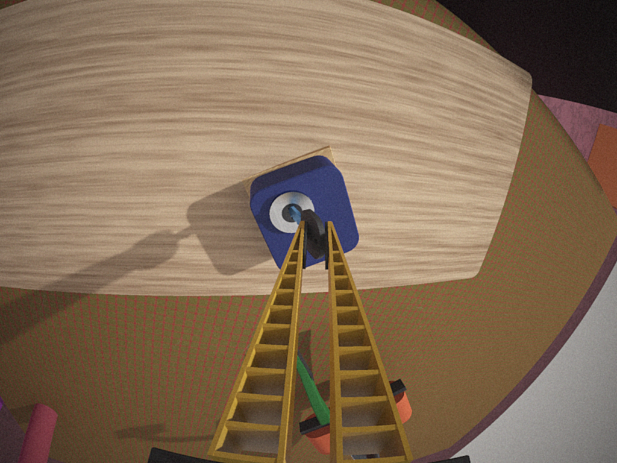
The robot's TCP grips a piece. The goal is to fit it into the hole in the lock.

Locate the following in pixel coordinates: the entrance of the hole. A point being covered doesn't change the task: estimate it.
(292, 213)

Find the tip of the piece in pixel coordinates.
(290, 210)

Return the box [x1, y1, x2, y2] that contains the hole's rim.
[287, 206, 296, 219]

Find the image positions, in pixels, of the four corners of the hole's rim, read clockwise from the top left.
(287, 208), (292, 206), (296, 217), (292, 219)

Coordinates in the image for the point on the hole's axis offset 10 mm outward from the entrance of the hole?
(294, 219)

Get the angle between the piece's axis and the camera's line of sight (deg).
33.2

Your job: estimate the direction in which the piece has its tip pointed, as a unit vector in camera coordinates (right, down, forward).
[-0.41, -0.46, 0.79]

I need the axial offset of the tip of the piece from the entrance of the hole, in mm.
0.5

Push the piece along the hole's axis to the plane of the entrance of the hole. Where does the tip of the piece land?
(290, 209)

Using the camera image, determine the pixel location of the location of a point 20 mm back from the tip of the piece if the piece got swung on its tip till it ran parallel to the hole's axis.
(294, 224)

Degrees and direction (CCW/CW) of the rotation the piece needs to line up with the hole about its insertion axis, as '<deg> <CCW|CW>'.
17.4 CCW

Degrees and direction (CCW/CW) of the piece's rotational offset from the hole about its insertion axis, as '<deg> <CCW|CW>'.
17.4 CW

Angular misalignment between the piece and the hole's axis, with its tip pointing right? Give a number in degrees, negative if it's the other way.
-14.0

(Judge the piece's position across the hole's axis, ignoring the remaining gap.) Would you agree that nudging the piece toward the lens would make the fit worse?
Yes

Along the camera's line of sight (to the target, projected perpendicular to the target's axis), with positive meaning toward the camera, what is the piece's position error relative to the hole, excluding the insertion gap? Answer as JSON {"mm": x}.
{"mm": 2.5}

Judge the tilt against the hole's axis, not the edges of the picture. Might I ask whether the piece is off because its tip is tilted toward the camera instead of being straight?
Yes

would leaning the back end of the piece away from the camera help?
no
